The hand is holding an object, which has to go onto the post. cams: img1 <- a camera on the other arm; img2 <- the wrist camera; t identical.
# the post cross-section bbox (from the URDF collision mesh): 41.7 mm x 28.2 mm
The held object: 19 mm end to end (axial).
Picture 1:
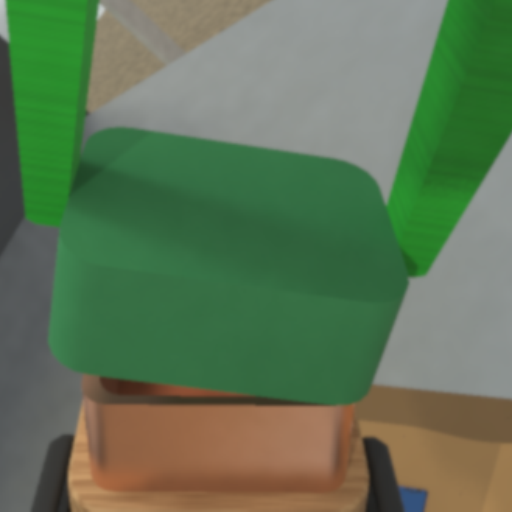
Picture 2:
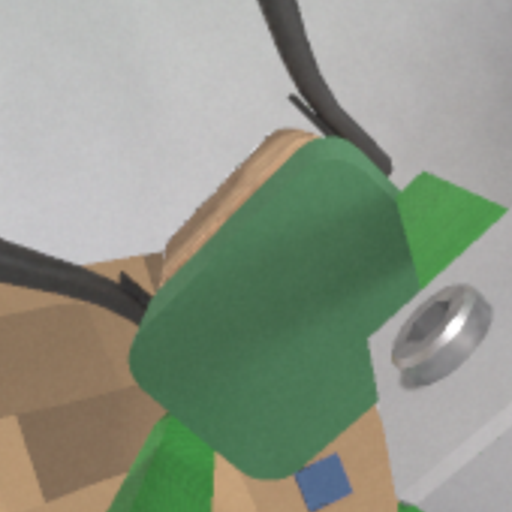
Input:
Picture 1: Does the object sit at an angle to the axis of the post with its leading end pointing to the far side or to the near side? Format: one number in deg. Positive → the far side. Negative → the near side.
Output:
0
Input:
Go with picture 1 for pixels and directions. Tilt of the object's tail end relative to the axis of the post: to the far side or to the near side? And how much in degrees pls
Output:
0°
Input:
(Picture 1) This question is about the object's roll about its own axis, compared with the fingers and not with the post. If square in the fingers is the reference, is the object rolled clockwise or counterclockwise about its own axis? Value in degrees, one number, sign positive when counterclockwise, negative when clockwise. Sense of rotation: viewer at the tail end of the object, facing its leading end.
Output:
0
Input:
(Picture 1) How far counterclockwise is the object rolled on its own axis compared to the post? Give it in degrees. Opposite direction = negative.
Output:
0
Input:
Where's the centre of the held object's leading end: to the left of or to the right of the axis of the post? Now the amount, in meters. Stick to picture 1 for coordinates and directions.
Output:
0.001 m left
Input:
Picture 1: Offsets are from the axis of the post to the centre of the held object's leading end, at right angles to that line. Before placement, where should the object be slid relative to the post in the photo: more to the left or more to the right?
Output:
It should be slid more to the right.
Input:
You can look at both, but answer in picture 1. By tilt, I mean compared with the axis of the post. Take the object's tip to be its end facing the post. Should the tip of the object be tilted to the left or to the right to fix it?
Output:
The tip should be tilted to the right.
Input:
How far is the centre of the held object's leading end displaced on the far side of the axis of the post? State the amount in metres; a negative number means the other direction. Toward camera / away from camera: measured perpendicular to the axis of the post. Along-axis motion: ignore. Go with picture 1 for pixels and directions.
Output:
-0.004
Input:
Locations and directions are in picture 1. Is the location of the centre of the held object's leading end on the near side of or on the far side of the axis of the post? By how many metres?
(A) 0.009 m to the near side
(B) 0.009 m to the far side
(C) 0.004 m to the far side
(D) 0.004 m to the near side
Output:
D
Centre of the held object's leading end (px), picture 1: [213, 303]
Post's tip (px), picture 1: [219, 333]
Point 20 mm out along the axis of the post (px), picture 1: [220, 234]
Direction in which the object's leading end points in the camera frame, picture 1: [-0.17, 0.89, 0.43]
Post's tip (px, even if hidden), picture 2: [303, 293]
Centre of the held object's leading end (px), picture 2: [298, 288]
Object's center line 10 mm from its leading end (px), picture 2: [298, 310]
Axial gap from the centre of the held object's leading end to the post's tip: 0.010 m
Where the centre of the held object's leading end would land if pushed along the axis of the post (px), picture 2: [291, 275]
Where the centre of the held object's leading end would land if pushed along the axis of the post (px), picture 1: [213, 350]
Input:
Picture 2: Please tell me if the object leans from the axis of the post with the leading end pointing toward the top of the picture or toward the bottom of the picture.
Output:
Up
